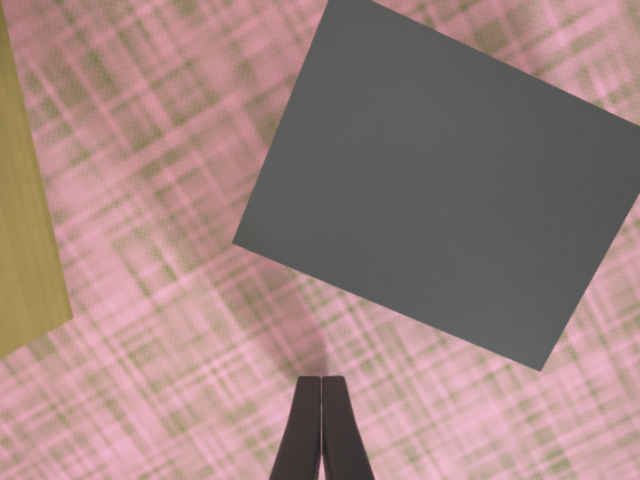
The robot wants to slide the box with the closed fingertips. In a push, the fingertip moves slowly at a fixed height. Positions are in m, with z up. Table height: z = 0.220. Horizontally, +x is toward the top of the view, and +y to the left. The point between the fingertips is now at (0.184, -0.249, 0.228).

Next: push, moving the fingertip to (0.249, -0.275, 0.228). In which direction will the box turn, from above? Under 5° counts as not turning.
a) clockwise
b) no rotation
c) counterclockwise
b

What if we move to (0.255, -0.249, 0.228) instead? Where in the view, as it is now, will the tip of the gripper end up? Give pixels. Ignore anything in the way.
(321, 199)

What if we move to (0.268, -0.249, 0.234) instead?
(321, 160)

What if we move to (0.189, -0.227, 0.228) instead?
(261, 383)
